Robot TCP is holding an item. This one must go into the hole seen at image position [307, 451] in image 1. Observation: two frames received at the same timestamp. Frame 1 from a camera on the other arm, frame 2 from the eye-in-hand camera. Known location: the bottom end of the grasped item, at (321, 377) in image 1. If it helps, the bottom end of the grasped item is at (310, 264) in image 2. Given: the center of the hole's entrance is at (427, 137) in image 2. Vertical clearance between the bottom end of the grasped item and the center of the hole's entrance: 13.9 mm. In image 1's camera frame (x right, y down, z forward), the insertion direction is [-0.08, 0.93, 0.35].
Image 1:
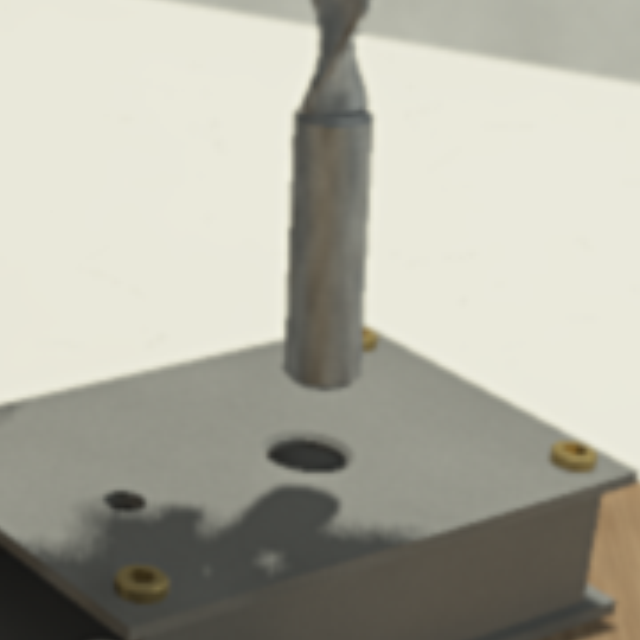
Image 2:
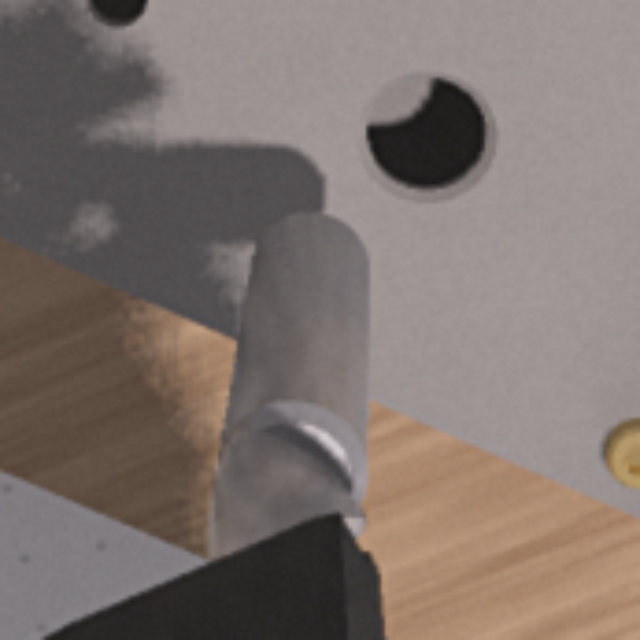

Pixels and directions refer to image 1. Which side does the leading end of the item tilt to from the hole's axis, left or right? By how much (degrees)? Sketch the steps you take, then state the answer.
Leading end at (321, 377)
30 mm back along its center line: (333, 119)
If it were straight, that would be at (353, 120)
The difference has a component of 19.9 px left
At about 9.46 px/mm, that's 19.9 / 9.46 = 2.1 mm
Its back end leans asin(2.1 / 30) = 4° that way, so its leading end points right
Answer: right, 4 deg
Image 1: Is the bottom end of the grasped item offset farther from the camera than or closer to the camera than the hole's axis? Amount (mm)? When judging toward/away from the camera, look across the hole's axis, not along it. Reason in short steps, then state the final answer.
Image 1: leading end at (321, 377), hole at (307, 451)
Image 2: leading end at (310, 264), hole at (427, 137)
Let g be the gap along the axis, d the offset away from image 1's camera, and s the offset to the right in image 1
s ≈ 0.6 mm
In image 1 it looks 8.3 mm out along the axis: 0.9 g + 0.43 d = 8.3
In image 2 it looks -9.6 mm across the axis (right is positive): 0.98 d + 0.22 s = -9.6
Solving: g = 14.0 mm, d = -9.9 mm
Answer: closer, 9.9 mm
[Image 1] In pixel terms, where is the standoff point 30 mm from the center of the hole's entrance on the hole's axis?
(336, 211)
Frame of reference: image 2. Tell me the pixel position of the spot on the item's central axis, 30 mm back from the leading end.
(292, 469)
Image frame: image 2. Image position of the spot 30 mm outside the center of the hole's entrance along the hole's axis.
(452, 318)
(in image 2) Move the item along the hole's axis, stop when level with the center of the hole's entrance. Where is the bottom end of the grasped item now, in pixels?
(311, 186)
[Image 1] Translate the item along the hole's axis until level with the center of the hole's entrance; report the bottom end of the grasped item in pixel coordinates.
(308, 490)
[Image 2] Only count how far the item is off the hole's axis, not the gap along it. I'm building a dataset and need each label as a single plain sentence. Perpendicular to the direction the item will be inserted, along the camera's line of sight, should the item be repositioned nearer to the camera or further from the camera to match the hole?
It should be repositioned nearer to the camera.
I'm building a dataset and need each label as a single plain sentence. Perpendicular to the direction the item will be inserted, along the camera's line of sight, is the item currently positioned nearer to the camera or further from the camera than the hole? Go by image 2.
It is positioned further from the camera.
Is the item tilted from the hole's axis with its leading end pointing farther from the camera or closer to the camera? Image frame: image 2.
farther
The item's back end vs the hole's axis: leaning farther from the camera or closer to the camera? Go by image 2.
closer
